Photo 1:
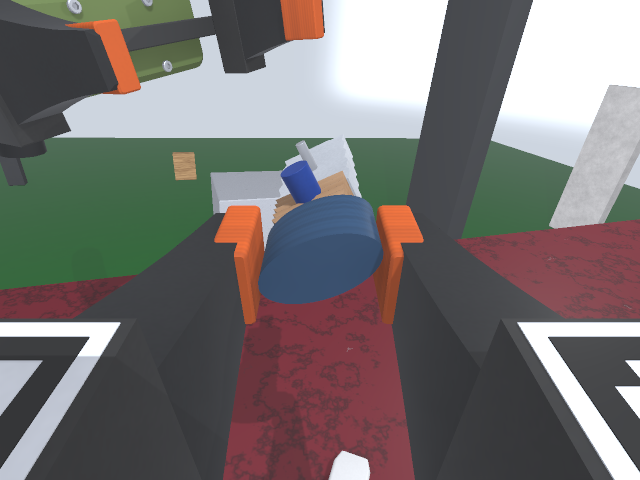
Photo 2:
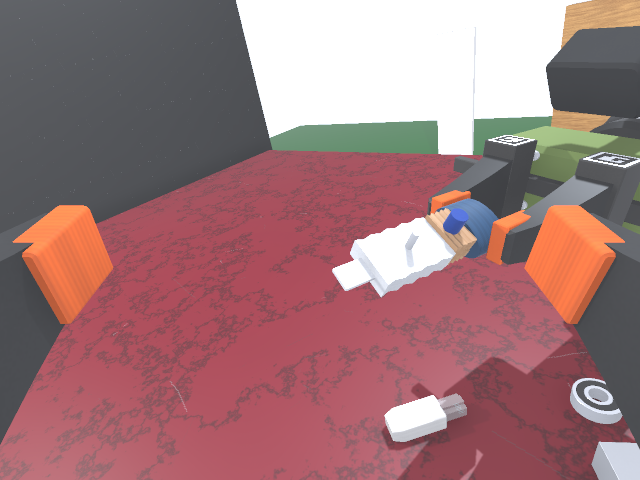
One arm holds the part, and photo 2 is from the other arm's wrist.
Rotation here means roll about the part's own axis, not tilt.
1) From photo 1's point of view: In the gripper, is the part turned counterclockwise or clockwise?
counterclockwise
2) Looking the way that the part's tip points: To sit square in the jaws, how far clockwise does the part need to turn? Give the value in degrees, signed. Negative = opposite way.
25
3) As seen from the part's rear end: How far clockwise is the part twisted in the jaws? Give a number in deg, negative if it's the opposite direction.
-25
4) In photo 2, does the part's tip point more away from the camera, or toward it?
toward
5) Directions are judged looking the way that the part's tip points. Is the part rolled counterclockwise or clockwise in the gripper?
counterclockwise
